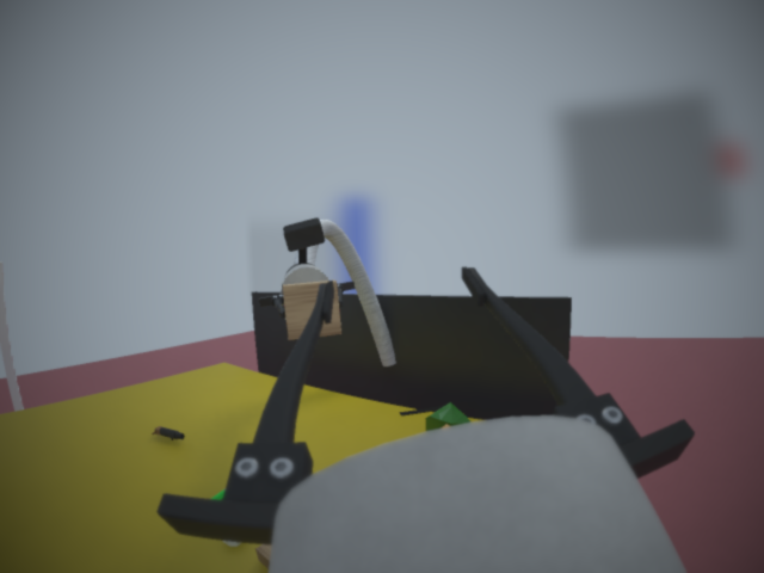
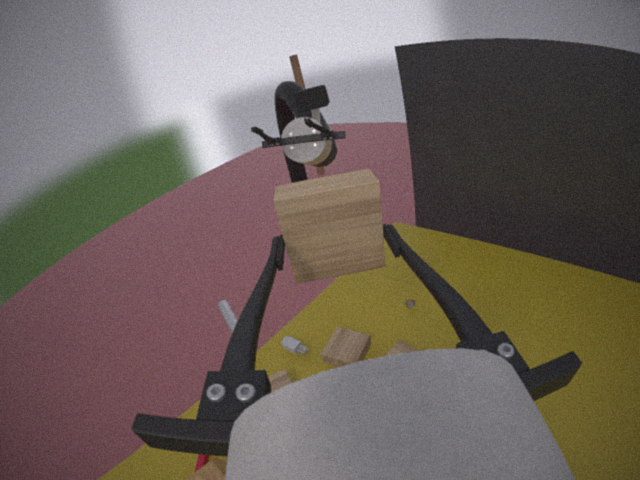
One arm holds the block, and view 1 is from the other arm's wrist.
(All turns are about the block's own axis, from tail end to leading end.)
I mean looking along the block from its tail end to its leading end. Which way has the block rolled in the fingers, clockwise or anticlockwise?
anticlockwise
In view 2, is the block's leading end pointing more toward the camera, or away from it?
away
